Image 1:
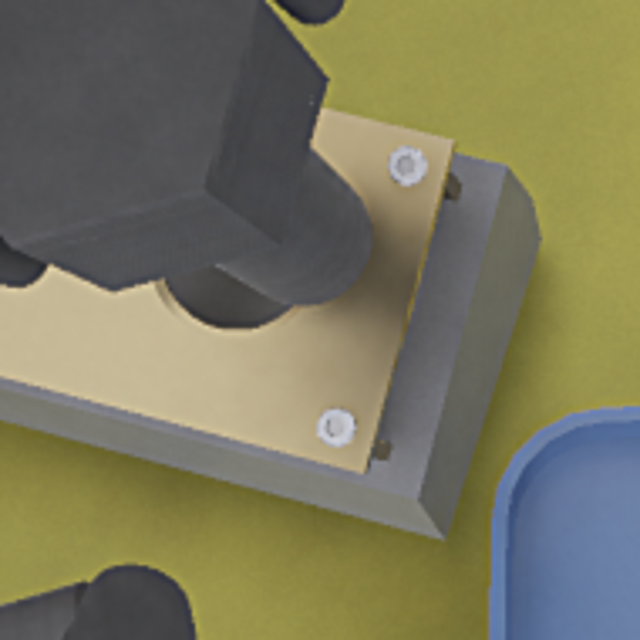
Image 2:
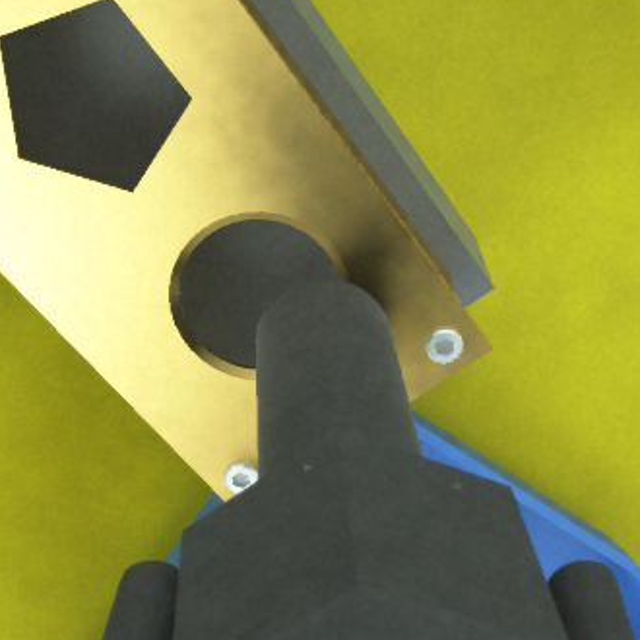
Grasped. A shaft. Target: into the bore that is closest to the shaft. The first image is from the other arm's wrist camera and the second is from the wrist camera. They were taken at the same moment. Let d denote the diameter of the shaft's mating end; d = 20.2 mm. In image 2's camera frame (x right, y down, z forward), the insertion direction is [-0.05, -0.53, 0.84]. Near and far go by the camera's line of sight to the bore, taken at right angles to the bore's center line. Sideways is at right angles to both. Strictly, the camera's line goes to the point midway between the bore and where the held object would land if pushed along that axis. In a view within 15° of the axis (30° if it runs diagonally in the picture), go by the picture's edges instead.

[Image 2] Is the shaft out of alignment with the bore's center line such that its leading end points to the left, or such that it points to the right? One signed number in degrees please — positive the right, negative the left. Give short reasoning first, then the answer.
Leading end at (323, 338)
50 mm back along its center line: (350, 532)
If it were straight, that would be at (328, 532)
The difference has a component of 21.6 px to the right
At about 8.96 px/mm, that's 21.6 / 8.96 = 2.4 mm
Its rear end leans asin(2.4 / 50) = 3° that way, so its leading end points to the left
Answer: -3
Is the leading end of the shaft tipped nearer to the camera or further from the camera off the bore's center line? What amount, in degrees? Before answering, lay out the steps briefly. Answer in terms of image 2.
If it were straight, the shaft would be seen about 26° from end-on
It's seen about 26° from end-on
Its rear end leans 26 - 26 = 0°
Answer: 0°
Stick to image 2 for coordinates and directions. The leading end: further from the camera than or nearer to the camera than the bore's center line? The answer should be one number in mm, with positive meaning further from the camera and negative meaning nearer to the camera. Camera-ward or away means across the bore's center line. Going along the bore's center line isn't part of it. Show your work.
Image 2: leading end at (323, 338), bore at (260, 300)
Image 1: leading end at (306, 239), bore at (236, 248)
Let g be the gap along the axis, d the offset away from image 2's camera, and s the offset to the right in image 2
s ≈ 9.4 mm
In image 2 it looks 4.6 mm out along the axis: 0.4 g + 0.91 d - 0.07 s = 4.6
In image 1 it looks -8.3 mm out along the axis: 0.38 g - 0.82 d - 0.43 s = -8.3
Solving: g = 0.6 mm, d = 5.5 mm
Answer: 5.5
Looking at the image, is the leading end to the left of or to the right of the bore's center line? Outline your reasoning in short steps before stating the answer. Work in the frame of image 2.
Leading end at (323, 338), bore at (260, 300)
Gap along the axis ≈ 0.6 mm
Pushed straight in, it lands at (322, 336)
Its miss has a component of 63.2 px to the right
Scale that way ≈ 6.72 px/mm
Offset = 63.2 / 6.72 = 9.4 mm
Answer: right
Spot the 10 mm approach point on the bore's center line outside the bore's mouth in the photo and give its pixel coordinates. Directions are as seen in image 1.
(211, 236)
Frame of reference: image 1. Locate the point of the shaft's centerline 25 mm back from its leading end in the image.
(255, 199)
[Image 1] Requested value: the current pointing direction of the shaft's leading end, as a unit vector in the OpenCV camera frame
[0.04, 0.09, 0.99]
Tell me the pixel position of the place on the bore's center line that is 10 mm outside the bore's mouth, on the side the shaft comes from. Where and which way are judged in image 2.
(258, 329)
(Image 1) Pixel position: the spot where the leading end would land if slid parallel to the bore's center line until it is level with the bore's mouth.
(307, 240)
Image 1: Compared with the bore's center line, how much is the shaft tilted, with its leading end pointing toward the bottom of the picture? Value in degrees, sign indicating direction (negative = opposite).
3
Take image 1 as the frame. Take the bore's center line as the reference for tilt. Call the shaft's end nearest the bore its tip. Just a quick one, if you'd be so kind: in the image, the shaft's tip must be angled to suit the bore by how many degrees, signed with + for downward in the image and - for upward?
-3°
